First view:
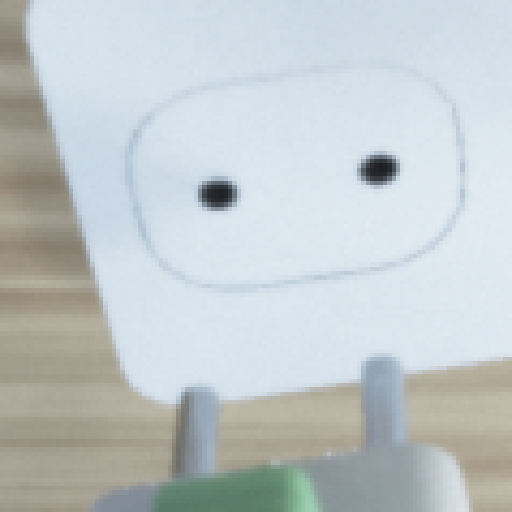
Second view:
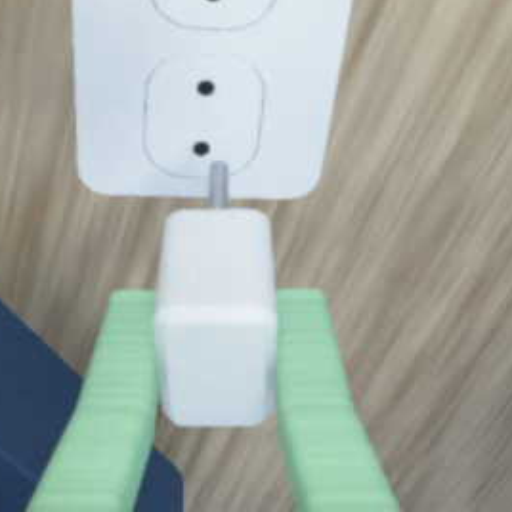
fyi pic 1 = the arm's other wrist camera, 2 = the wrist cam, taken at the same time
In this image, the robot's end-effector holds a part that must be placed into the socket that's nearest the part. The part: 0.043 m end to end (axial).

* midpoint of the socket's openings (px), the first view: (298, 182)
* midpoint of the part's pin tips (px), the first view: (290, 382)
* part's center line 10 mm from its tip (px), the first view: (289, 456)
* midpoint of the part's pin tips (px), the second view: (219, 197)
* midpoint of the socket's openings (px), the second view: (203, 119)
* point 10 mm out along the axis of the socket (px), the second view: (204, 140)
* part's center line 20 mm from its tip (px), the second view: (218, 268)
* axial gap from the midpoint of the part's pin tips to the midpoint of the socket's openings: 28 mm
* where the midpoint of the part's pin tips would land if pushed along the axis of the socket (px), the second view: (214, 130)
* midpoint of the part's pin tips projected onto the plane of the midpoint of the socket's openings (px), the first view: (272, 208)
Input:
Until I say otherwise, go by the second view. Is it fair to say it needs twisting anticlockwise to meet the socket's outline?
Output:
No
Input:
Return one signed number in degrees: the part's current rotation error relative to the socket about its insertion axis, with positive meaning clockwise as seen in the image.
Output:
-5
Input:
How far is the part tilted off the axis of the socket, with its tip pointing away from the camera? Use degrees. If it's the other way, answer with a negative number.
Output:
-4
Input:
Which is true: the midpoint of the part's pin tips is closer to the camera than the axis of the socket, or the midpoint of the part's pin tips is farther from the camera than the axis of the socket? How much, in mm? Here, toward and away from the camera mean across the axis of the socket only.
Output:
4 mm farther
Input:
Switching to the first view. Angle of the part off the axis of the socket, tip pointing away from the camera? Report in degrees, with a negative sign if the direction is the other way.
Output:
3
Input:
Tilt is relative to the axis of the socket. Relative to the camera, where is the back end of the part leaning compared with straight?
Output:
Toward the camera
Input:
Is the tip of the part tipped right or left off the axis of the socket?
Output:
right
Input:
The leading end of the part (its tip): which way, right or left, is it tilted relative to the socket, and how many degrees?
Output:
Right, 5°
